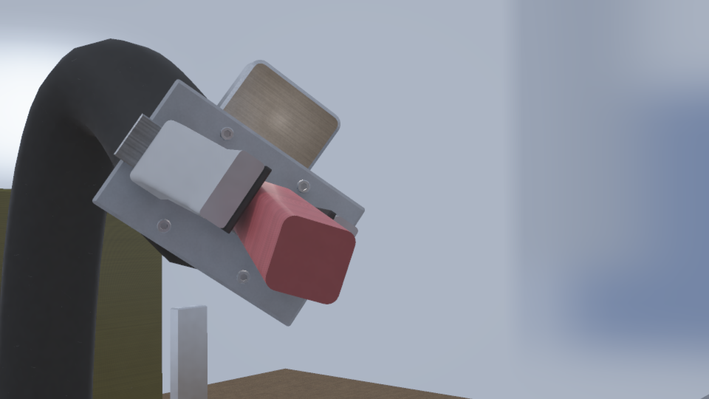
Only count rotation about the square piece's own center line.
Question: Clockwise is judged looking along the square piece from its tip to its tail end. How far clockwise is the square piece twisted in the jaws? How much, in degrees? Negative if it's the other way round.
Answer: -17

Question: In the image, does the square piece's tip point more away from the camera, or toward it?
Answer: Toward
